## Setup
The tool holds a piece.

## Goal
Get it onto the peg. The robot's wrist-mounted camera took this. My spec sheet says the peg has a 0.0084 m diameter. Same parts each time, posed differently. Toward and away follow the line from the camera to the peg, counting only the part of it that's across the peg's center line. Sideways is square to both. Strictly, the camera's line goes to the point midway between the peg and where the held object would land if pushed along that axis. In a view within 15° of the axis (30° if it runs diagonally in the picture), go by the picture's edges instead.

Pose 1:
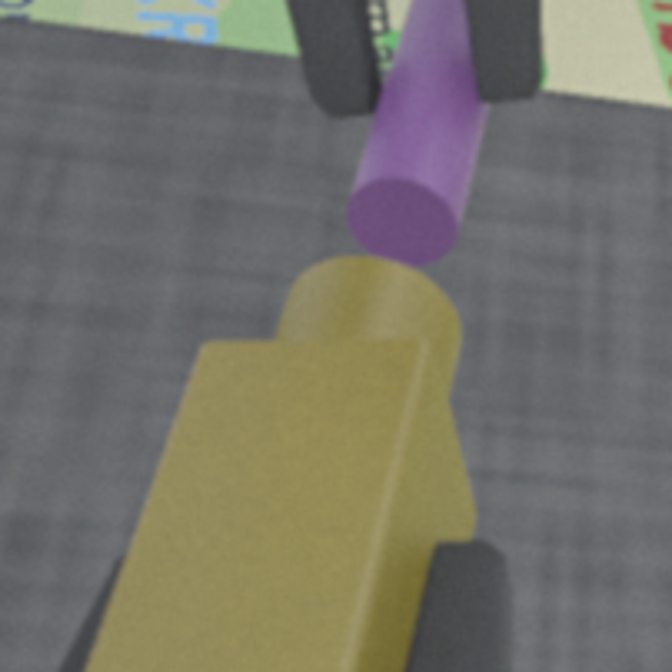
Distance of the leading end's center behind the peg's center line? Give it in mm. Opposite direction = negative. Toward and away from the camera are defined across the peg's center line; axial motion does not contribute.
0.0
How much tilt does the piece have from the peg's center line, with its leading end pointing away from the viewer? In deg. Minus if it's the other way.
0
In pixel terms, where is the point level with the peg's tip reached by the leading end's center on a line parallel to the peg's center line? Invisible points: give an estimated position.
(402, 223)

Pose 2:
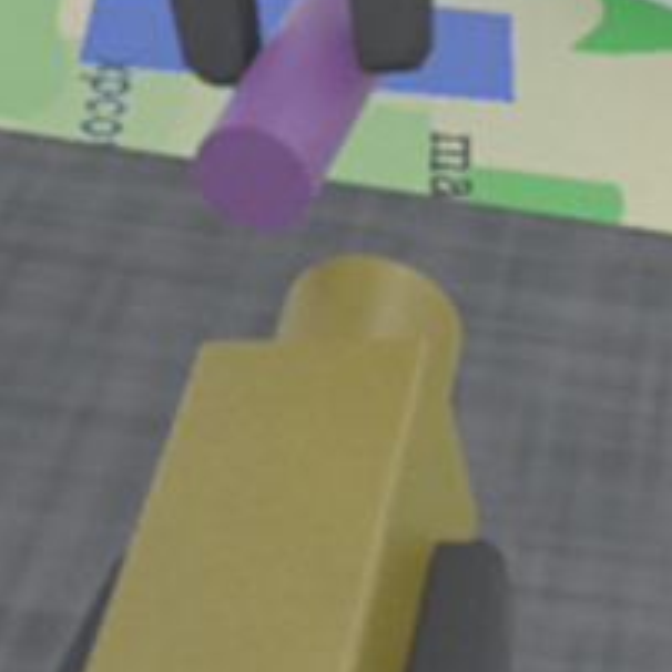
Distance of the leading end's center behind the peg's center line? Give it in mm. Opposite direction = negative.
3.6
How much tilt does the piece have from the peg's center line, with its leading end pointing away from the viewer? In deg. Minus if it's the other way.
-3
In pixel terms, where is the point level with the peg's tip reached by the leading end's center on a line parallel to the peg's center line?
(386, 298)
